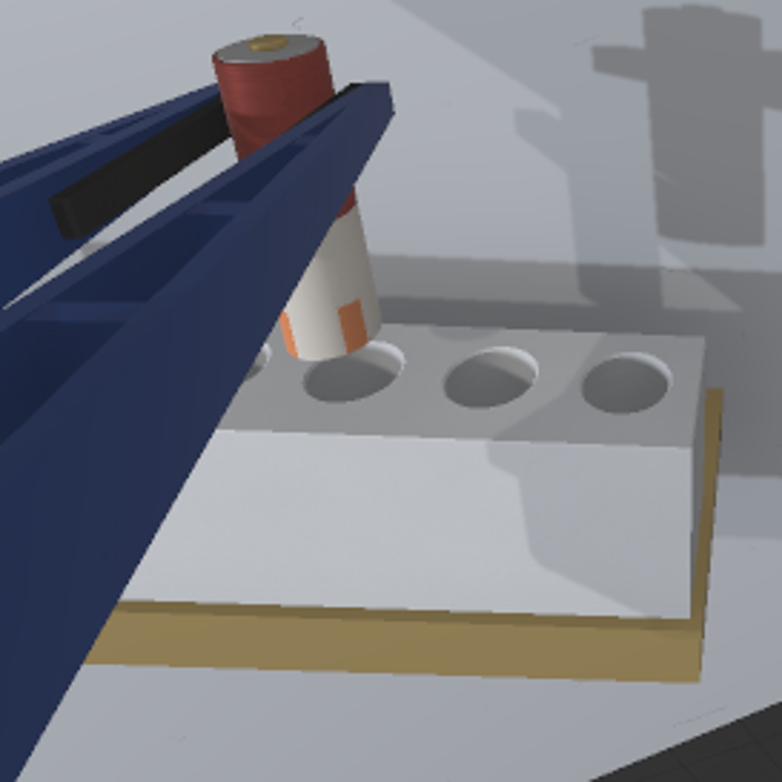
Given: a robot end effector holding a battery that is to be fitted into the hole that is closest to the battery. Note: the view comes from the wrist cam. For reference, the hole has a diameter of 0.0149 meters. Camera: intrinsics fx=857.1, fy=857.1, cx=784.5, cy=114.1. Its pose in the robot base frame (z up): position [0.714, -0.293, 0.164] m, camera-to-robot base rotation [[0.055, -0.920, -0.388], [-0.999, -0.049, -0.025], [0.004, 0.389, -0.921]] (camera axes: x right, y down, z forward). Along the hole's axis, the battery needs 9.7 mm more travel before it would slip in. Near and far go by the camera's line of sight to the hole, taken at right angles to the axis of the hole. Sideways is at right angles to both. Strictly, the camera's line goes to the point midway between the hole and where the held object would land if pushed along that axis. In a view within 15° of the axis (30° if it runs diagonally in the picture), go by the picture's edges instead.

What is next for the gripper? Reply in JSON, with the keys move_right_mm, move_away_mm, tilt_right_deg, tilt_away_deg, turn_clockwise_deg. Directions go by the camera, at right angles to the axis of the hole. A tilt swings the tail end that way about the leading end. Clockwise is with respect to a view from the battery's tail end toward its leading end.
{"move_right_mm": 1.9, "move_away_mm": 2.2, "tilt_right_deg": 2, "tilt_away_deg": -2, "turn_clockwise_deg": 0}

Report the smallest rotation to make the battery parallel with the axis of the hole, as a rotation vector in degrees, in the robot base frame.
[0, 0, -3]

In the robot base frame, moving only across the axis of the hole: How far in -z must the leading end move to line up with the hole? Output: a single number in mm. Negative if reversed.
3
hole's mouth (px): [354, 370]
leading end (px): [335, 334]
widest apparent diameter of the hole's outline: 98 px
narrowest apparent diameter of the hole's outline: 52 px
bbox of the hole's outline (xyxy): [306, 343, 401, 400]
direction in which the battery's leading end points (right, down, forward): [-0.01, 0.92, 0.38]
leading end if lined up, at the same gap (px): [346, 324]
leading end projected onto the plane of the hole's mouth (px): [344, 381]
